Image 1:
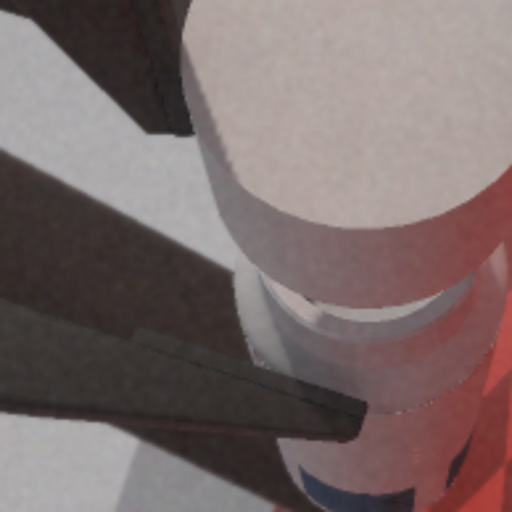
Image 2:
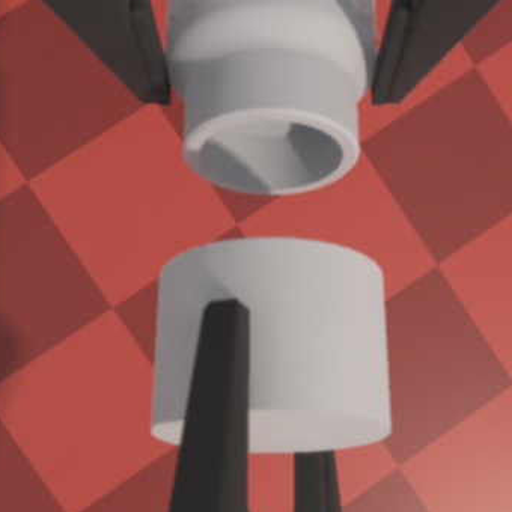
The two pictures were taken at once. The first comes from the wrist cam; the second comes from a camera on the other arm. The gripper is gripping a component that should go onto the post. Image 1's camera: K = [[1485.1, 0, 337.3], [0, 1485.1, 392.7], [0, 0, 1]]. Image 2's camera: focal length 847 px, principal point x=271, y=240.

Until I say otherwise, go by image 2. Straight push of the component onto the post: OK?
Yes. It's lined up and straight, so push it straight on.
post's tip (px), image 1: x=369, y=228
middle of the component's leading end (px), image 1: x=368, y=157
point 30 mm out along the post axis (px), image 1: x=367, y=115
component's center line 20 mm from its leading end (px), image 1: x=366, y=66
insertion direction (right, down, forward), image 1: [0.03, 0.25, 0.97]
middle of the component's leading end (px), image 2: x=271, y=279
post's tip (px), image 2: x=271, y=157
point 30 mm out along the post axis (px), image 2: x=271, y=344
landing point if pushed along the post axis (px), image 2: x=271, y=157
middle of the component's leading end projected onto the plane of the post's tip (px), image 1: x=369, y=228
